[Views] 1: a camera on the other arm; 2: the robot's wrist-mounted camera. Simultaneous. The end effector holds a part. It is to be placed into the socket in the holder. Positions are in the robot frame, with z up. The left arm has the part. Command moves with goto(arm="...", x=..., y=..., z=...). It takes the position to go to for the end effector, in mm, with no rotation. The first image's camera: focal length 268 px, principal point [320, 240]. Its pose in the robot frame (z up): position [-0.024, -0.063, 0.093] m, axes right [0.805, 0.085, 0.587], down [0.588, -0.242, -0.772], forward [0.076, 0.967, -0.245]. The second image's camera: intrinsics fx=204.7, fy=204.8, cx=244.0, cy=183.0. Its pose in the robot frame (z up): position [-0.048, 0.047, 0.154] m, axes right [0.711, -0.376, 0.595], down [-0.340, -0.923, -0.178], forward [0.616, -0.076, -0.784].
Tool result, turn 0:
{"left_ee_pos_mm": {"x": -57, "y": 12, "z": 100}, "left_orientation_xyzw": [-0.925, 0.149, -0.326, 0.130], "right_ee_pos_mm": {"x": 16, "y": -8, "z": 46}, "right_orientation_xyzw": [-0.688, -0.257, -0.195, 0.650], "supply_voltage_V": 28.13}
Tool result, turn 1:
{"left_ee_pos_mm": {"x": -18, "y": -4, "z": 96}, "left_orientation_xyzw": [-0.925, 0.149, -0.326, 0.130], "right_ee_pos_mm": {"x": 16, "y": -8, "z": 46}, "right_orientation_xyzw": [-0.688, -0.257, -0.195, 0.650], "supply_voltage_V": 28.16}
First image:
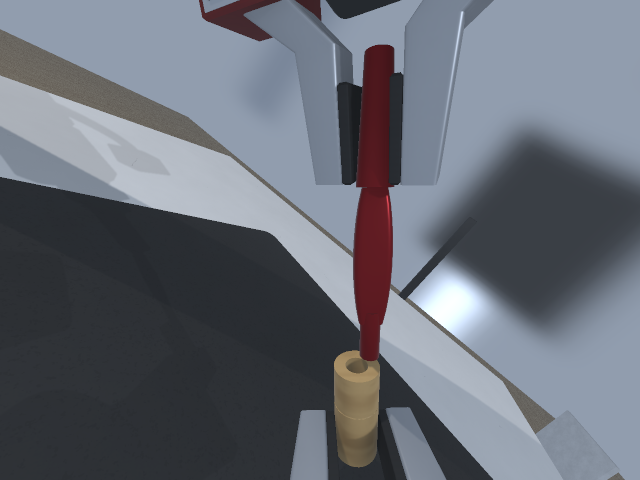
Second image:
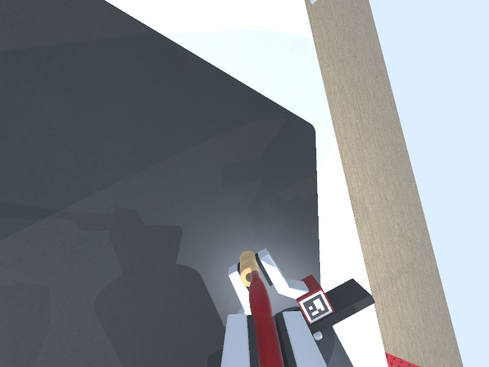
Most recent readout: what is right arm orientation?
[-0.688, -0.257, -0.195, 0.650]
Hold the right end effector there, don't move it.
goto(arm="right", x=16, y=-8, z=46)
